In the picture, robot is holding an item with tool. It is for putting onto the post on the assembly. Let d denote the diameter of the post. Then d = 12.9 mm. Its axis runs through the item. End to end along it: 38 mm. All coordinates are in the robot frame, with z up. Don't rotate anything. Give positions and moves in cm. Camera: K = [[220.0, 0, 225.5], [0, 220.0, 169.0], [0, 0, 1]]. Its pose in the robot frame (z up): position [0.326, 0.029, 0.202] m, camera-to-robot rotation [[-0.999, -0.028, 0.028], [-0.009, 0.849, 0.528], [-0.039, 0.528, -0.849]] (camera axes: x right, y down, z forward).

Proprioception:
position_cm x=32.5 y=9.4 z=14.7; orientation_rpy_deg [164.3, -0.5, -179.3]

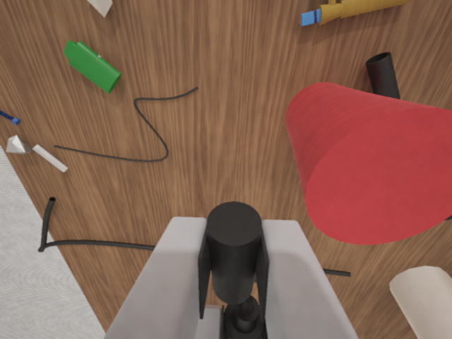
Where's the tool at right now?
x=32.5 y=9.4 z=14.7

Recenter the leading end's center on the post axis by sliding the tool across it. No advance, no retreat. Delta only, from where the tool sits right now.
x=-0.8 y=0.0 z=0.1
